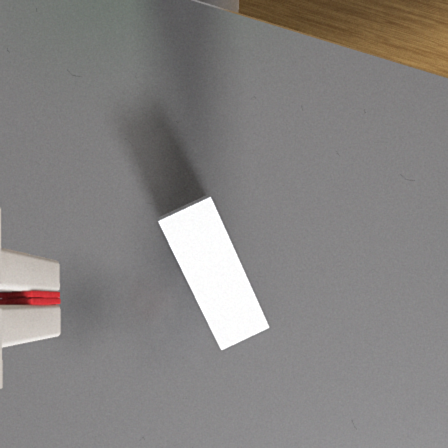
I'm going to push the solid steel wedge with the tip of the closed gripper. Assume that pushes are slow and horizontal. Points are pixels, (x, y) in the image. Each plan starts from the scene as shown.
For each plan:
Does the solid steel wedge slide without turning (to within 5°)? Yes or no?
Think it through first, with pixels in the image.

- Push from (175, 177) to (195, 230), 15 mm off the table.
Center of mass: (207, 257)
Looking along the push, its line passes 1 mm right of the center of mass.
That leaves almost no lever to turn it.
Answer: Yes

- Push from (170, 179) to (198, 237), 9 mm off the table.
Center of mass: (207, 257)
The line of the push goes through the center of mass.
That leaves almost no lever to turn it.
Answer: Yes

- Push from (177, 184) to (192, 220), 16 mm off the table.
Center of mass: (207, 257)
The line of the push goes through the center of mass.
That leaves almost no lever to turn it.
Answer: Yes

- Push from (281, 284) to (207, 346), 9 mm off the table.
Center of mass: (207, 257)
Looking along the push, its line passes 40 mm left of the center of mass.
Pushing on the left turns it clockwise.
Answer: No

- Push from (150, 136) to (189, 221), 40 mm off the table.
Center of mass: (207, 257)
The line of the push goes through the center of mass.
That leaves almost no lever to turn it.
Answer: Yes

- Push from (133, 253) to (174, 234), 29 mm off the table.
Center of mass: (207, 257)
Looking along the push, its line passes 19 mm left of the center of mass.
Pushing on the left turns it clockwise.
Answer: No

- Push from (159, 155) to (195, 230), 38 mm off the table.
Center of mass: (207, 257)
The line of the push goes through the center of mass.
That leaves almost no lever to turn it.
Answer: Yes

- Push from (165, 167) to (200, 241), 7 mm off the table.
Center of mass: (207, 257)
The line of the push goes through the center of mass.
That leaves almost no lever to turn it.
Answer: Yes
